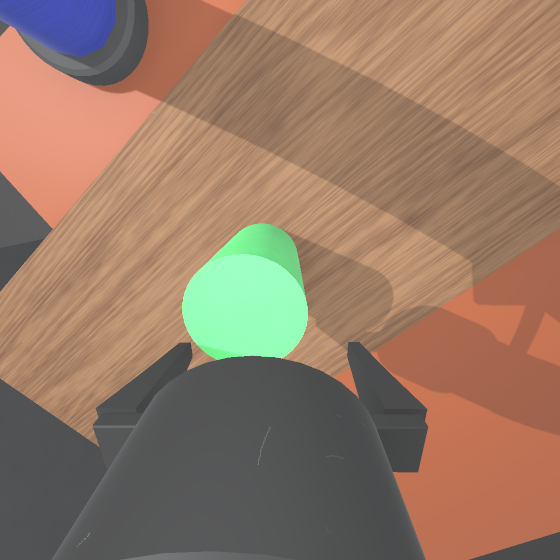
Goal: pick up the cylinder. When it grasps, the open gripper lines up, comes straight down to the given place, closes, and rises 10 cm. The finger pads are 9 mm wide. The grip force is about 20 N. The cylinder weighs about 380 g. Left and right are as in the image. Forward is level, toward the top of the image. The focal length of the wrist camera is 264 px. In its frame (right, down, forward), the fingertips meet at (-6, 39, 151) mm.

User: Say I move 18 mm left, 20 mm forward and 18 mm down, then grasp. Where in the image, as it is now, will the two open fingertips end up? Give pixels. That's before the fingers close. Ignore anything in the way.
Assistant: (168, 304) and (313, 303)

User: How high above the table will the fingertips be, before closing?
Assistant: 98 mm

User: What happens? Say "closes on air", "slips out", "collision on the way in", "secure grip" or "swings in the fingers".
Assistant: secure grip
